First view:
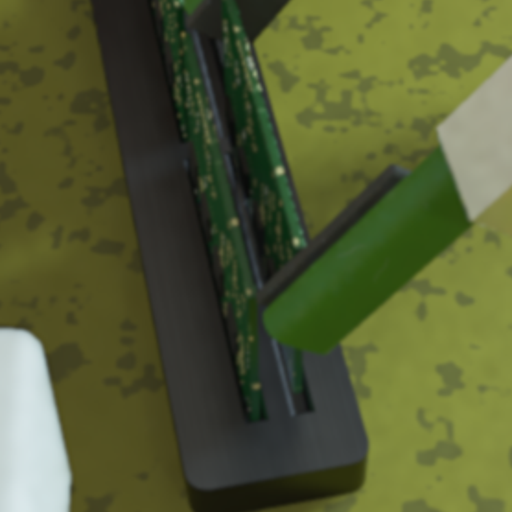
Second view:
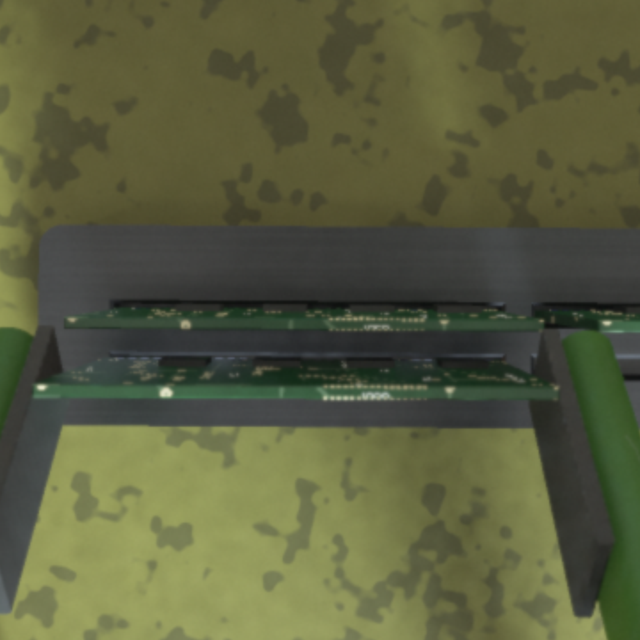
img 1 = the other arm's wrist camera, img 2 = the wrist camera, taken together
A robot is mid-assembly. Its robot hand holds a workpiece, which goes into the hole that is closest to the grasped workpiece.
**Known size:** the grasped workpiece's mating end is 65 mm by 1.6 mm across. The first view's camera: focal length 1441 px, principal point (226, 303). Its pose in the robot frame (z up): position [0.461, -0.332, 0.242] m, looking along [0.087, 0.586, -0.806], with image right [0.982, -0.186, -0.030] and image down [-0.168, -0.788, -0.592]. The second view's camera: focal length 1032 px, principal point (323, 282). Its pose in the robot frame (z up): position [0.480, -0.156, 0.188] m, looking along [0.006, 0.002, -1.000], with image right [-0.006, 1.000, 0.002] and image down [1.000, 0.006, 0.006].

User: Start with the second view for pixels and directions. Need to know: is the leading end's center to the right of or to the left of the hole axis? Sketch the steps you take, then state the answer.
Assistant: Leading end at (302, 362), hole at (307, 365)
Gap along the axis ≈ 6.3 mm
Pushed straight in, it lands at (303, 359)
Its miss has a component of 4.3 px left
Scale that way ≈ 5.84 px/mm
Offset = 4.3 / 5.84 = 0.7 mm
Answer: left
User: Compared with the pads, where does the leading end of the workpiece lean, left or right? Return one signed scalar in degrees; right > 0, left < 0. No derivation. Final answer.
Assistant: 0
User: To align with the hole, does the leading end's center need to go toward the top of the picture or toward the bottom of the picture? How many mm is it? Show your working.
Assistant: Leading end at (302, 362), hole at (307, 365)
Gap along the axis ≈ 6.3 mm
Pushed straight in, it lands at (303, 359)
Its miss has a component of 6.2 px toward the top of the picture
Scale that way ≈ 5.84 px/mm
Offset = 6.2 / 5.84 = 1.1 mm
Answer: down, 1.1 mm
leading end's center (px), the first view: (262, 257)
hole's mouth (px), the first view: (267, 273)
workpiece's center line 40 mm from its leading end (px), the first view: (260, 116)
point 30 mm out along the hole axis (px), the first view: (265, 174)
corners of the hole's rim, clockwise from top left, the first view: (228, 153), (242, 151), (311, 409), (294, 412)
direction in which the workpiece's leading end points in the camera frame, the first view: [0.03, 0.59, 0.81]
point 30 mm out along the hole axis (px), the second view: (304, 384)
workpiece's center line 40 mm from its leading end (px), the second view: (296, 389)
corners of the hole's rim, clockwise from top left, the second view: (112, 355), (501, 357), (501, 376), (112, 374)
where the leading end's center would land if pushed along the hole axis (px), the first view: (262, 277)
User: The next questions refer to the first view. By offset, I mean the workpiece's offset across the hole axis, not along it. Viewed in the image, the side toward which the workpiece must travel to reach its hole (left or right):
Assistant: Right
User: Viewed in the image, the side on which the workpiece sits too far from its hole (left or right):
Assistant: Left
